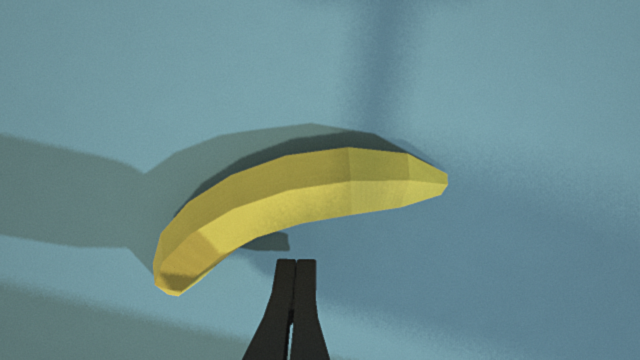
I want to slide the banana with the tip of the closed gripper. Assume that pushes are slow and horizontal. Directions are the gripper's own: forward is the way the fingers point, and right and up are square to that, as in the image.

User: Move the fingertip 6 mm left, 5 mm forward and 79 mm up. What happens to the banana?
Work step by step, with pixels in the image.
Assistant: The push goes from [297, 266] to [267, 70].
In the image, it goes mostly up.
The center of mass is at [262, 215].
The push's line passes right of the center of mass.
Pushing up, right of the center of mass, turns it counterclockwise.
Answer: It slides, and turns counterclockwise by about 30° (seen from above).

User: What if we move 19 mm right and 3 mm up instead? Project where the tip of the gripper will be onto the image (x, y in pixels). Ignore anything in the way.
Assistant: [341, 262]

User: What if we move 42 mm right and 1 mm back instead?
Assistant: [396, 269]
